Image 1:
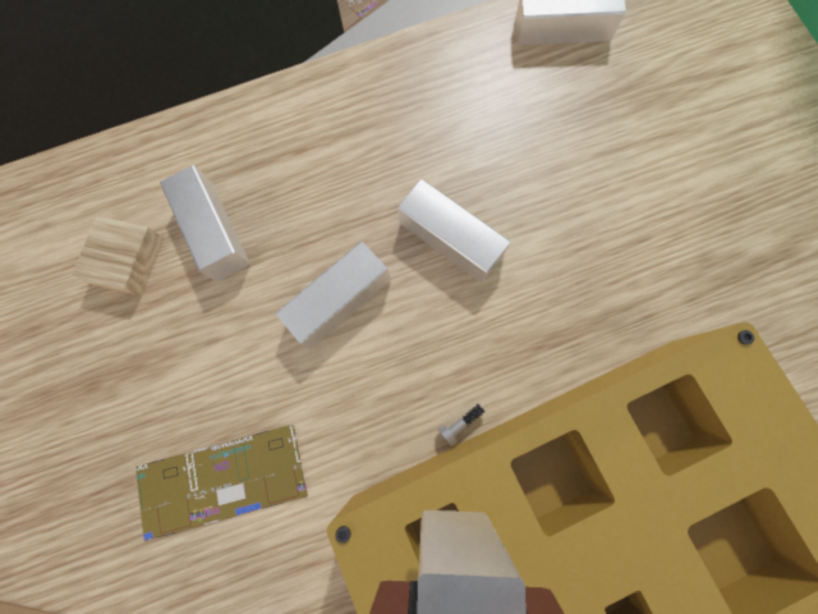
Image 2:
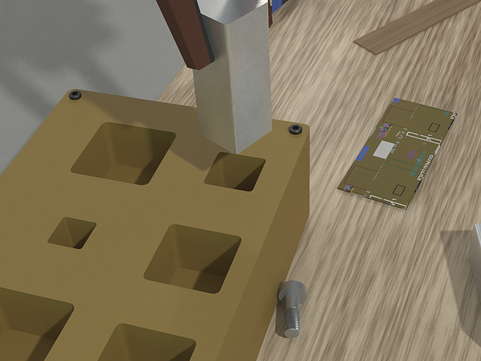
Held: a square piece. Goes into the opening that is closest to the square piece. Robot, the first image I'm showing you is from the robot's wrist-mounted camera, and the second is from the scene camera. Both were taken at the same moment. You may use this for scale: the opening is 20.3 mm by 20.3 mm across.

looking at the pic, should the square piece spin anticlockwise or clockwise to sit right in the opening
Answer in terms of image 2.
anticlockwise
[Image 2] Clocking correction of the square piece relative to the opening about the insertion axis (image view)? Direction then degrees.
CCW 26 deg
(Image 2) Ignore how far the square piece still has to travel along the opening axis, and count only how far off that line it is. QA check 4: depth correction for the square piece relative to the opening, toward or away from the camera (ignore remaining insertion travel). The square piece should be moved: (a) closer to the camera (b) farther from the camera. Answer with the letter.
b
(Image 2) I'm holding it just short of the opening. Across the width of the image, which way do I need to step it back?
To the left.
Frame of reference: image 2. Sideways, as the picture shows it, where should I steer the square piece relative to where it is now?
Further left
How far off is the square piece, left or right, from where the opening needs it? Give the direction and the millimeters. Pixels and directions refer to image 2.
1 mm right
